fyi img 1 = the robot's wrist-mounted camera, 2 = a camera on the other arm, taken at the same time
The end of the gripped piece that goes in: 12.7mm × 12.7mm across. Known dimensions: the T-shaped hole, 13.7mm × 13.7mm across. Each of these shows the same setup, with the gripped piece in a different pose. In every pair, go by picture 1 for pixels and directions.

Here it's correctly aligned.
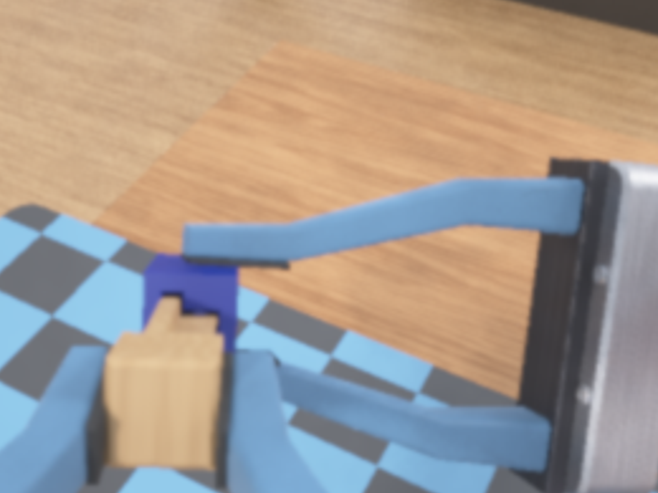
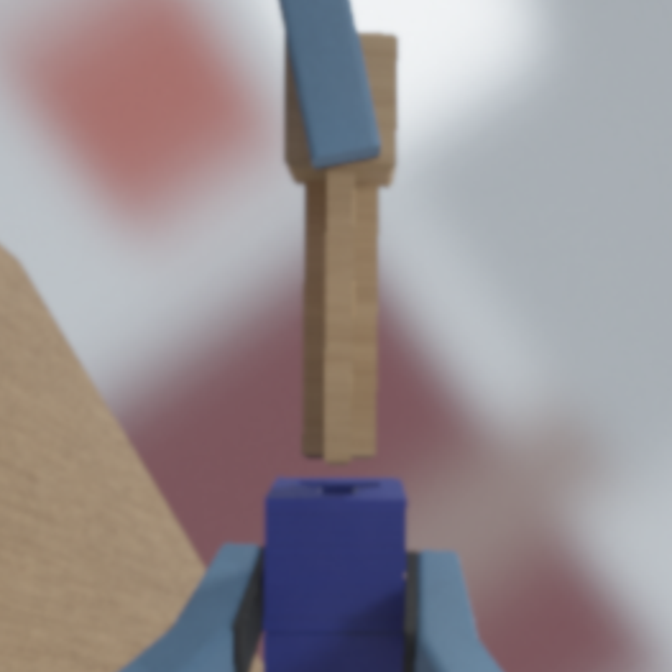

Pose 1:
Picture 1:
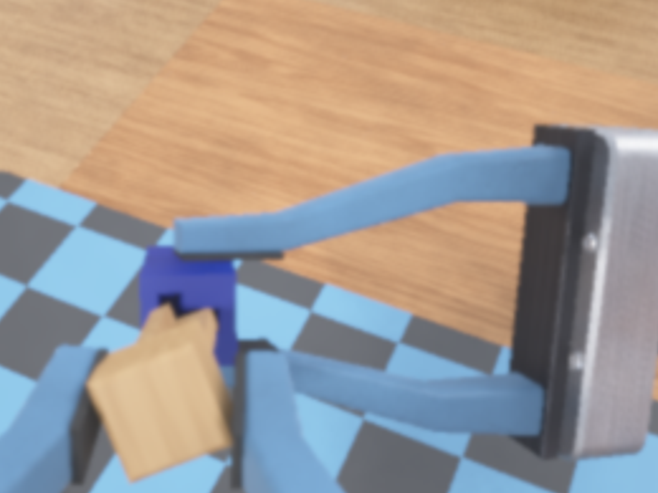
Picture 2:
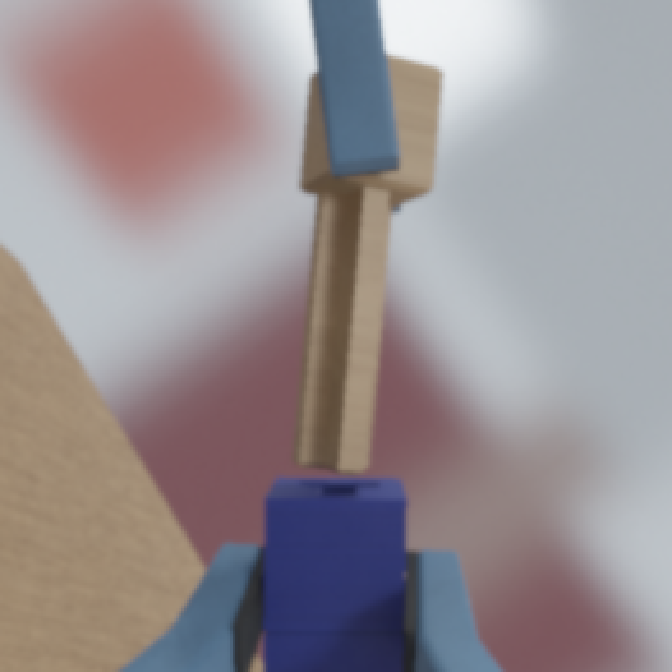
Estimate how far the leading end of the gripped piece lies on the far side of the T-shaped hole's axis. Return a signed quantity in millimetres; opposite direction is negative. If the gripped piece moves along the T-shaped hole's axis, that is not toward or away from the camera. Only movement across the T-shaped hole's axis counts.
0.0

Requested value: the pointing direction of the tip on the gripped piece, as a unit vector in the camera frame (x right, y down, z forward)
[-0.03, -0.13, 0.99]

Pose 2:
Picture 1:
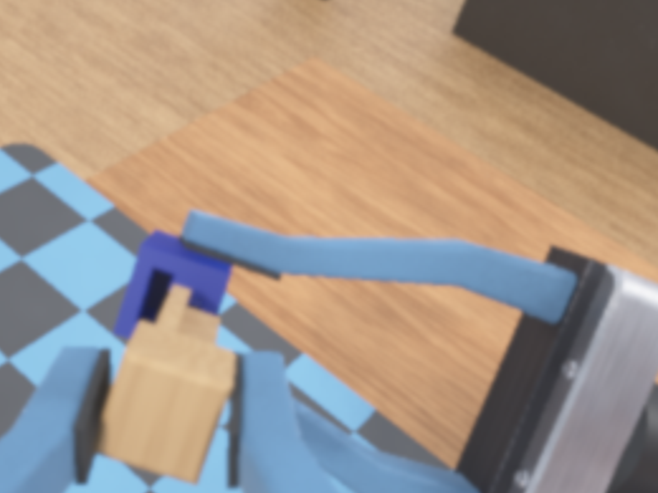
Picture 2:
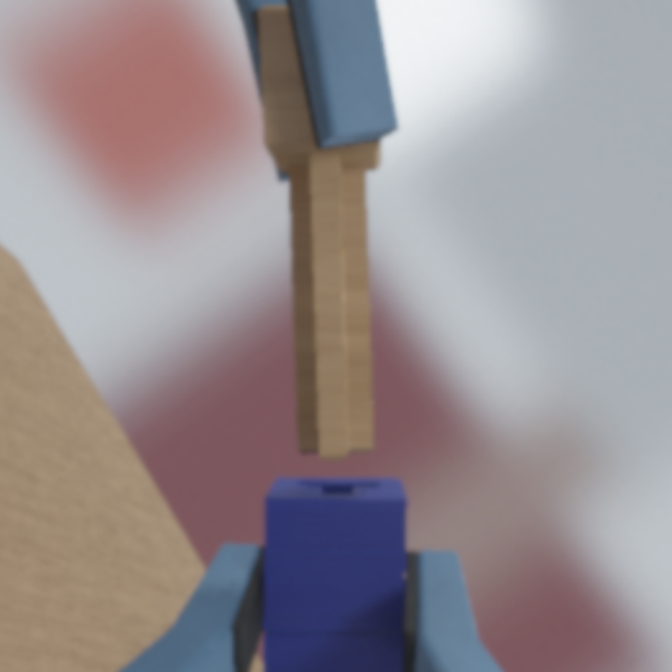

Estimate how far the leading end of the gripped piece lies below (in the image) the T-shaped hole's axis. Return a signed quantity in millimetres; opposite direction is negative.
2.1

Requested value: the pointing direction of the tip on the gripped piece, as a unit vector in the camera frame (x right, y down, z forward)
[-0.02, -0.17, 0.98]

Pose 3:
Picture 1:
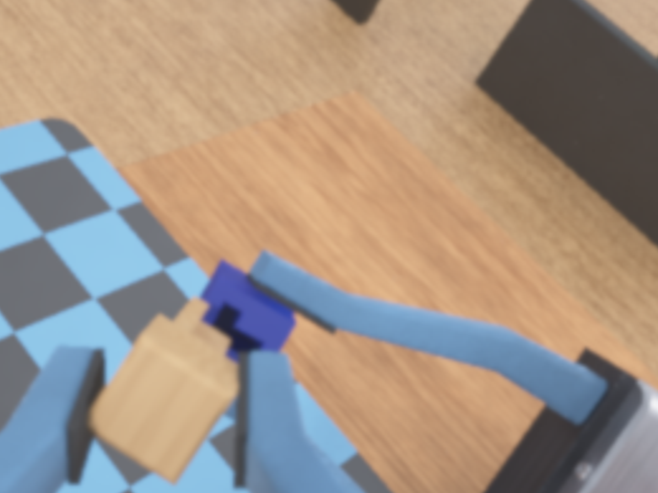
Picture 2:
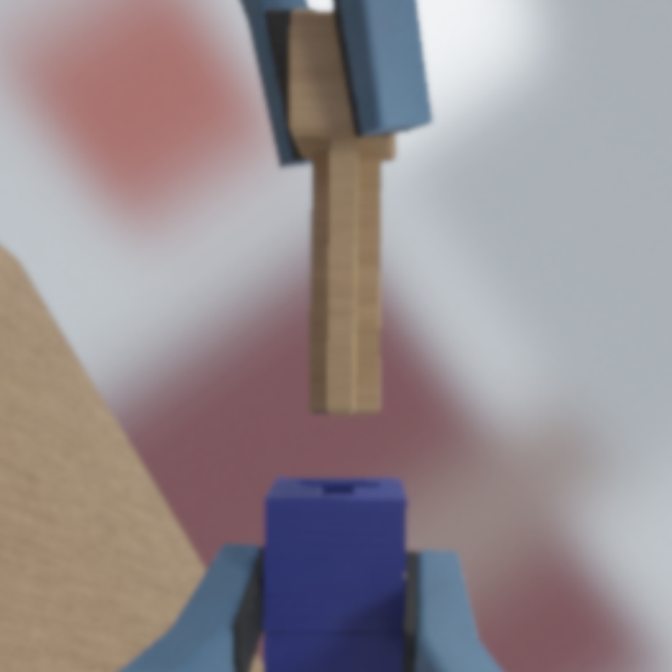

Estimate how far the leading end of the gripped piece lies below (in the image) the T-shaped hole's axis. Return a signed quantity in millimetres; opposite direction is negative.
-4.7

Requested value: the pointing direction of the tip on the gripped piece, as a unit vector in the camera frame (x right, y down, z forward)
[0.03, -0.10, 0.99]

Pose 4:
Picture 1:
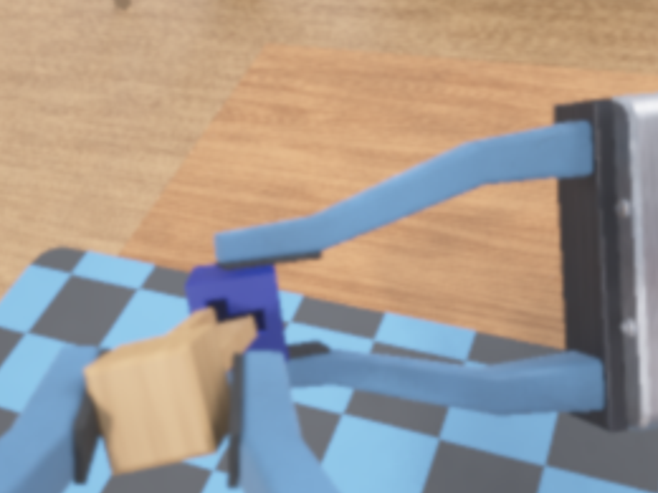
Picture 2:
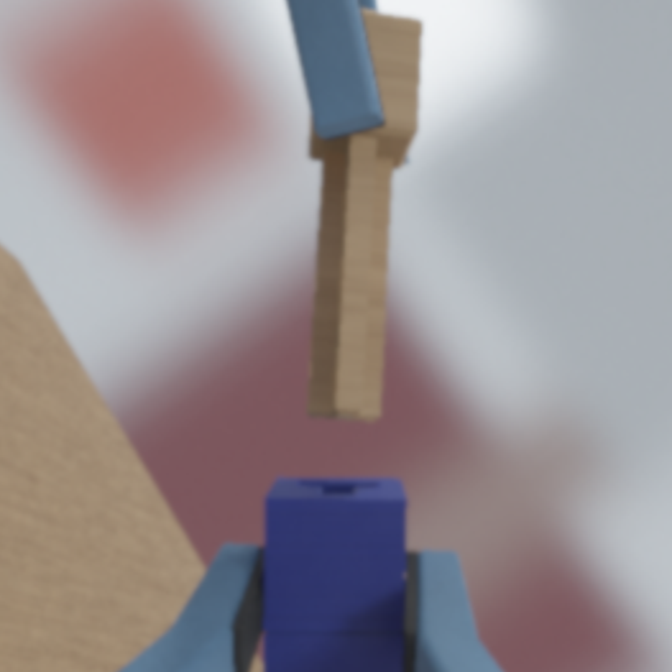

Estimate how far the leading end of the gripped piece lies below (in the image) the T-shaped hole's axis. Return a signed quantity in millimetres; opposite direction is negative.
-0.8

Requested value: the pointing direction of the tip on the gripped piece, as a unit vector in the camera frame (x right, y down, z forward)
[0.14, -0.11, 0.99]
